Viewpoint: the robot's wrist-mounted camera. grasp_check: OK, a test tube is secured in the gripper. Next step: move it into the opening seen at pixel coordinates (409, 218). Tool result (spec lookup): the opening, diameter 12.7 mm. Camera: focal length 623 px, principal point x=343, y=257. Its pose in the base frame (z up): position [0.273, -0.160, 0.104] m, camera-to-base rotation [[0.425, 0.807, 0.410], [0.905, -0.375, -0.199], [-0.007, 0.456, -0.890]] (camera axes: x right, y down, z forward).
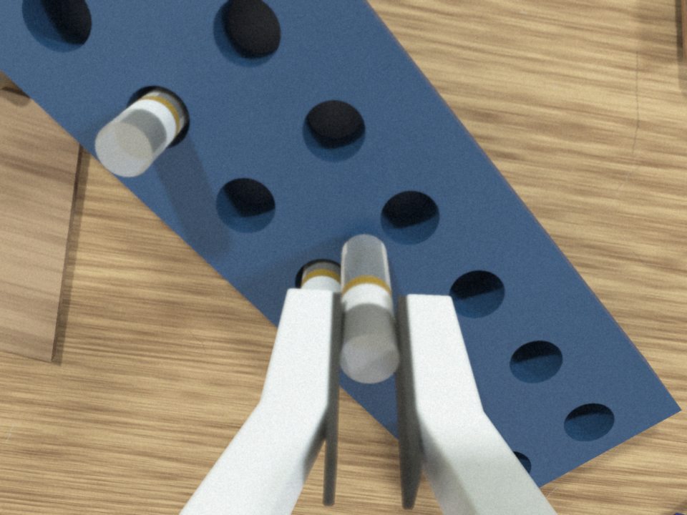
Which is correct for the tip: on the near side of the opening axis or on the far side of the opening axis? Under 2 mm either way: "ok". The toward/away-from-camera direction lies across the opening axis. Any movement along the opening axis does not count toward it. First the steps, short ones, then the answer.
Tip at x=363, y=252, opening at x=409, y=218
Gap along the axis ≈ 3.6 mm
Pushed straight in, it lands at x=363, y=245
Its miss has a component of 20.5 px to the far side
Scale that way ≈ 4.18 px/mm
Offset = 20.5 / 4.18 = 4.9 mm
Answer: far side

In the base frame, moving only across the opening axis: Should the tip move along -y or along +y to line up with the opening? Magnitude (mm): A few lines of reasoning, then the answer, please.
Move right ≈ 10.7 mm, along [0.29, 0.96, 0.00]
Move to the far side ≈ -4.9 mm, along [0.96, -0.29, 0.00]
y: 10.7 × 0.96 + -4.9 × -0.29 = 11.7 mm
Answer: +y, 11.7 mm

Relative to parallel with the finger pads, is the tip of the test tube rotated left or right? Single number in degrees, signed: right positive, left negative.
0

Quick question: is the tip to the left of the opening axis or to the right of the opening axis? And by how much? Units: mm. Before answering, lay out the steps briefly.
Tip at x=363, y=252, opening at x=409, y=218
Gap along the axis ≈ 3.6 mm
Pushed straight in, it lands at x=363, y=245
Its miss has a component of 49.5 px left
Scale that way ≈ 4.63 px/mm
Offset = 49.5 / 4.63 = 10.7 mm
Answer: left, 10.7 mm

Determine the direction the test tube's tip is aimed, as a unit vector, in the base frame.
[0.01, 0.00, -1.00]

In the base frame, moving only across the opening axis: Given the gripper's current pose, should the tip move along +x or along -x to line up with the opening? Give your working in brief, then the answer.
Move right ≈ 10.7 mm, along [0.29, 0.96, 0.00]
Move to the far side ≈ -4.9 mm, along [0.96, -0.29, 0.00]
x: 10.7 × 0.29 + -4.9 × 0.96 = -1.6 mm
Answer: -x

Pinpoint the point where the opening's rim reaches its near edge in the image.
x=406, y=190

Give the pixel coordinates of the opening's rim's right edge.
x=439, y=214

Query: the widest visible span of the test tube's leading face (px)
40 px

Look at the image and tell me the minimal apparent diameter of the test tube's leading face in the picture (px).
36 px

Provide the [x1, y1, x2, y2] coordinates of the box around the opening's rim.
[380, 190, 439, 245]

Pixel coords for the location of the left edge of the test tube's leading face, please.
x=344, y=255

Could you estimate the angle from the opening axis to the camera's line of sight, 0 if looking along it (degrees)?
24°

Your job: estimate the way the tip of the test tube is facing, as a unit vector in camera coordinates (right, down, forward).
[0.01, -0.45, 0.89]

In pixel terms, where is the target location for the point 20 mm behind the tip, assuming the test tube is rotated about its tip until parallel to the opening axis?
x=366, y=301

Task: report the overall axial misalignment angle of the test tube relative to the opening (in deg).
0°
